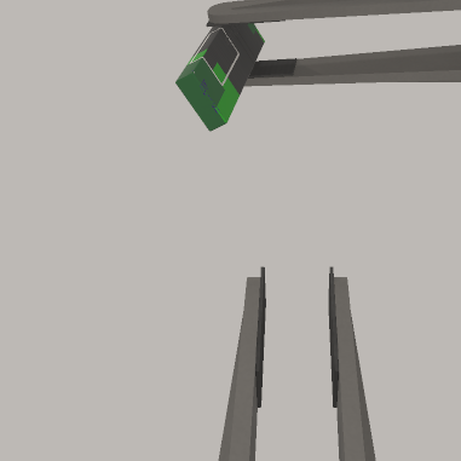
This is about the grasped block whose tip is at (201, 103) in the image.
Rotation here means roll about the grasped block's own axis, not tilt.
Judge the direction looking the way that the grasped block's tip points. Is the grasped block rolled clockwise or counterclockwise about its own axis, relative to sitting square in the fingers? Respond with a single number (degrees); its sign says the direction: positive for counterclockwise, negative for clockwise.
-24

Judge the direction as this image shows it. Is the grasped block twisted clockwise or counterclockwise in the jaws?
Counterclockwise

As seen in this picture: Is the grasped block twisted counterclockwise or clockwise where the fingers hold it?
Counterclockwise

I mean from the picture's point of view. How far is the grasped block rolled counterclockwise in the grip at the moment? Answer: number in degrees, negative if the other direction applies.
24
